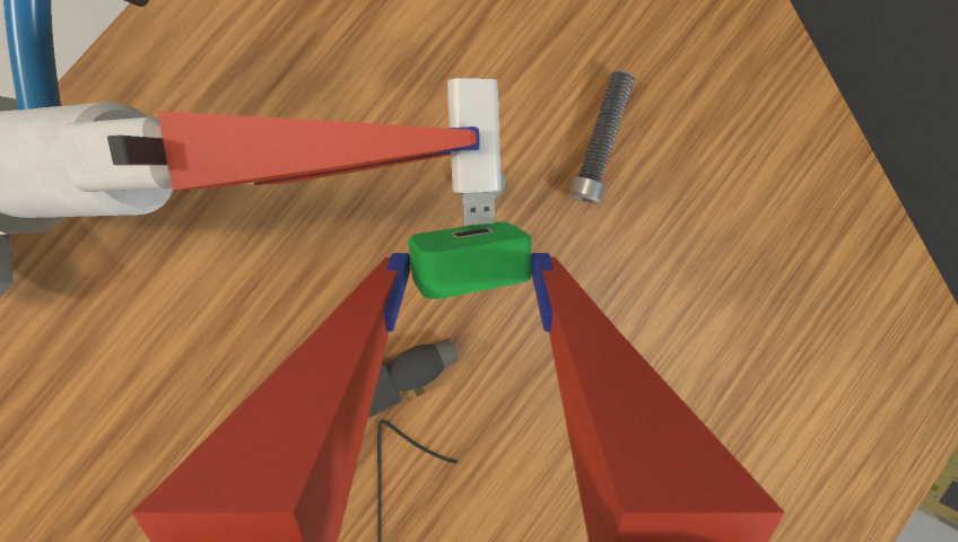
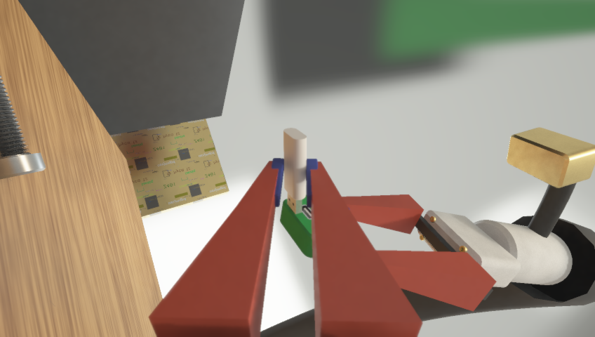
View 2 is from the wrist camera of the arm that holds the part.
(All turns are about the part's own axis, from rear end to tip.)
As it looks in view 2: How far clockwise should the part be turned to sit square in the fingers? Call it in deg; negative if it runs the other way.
28

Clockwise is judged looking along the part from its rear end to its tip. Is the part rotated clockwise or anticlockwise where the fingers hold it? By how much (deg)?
Anticlockwise, 28°

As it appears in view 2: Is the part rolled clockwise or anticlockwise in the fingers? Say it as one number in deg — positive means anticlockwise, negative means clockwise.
28
